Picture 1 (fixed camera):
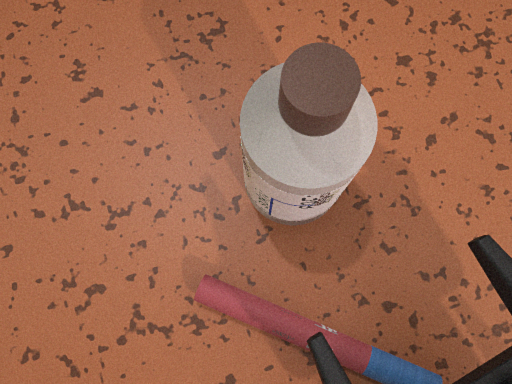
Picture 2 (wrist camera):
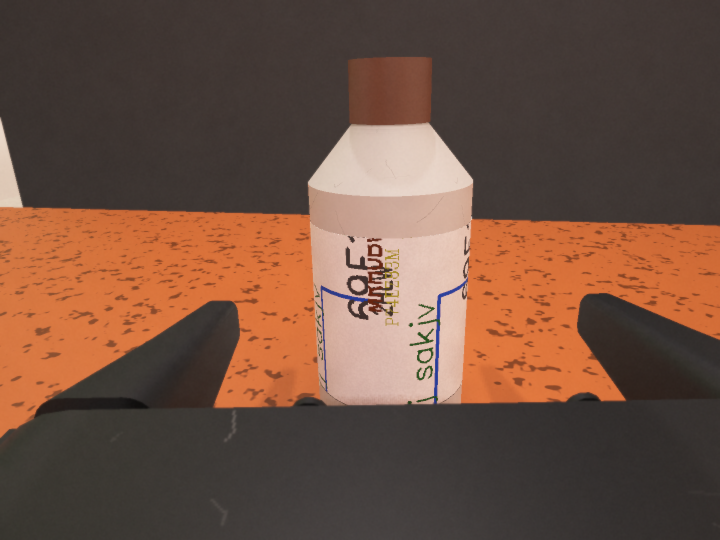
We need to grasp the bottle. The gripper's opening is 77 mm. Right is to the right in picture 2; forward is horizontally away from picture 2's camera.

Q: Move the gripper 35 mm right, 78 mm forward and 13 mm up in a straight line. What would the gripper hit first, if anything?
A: The bottle
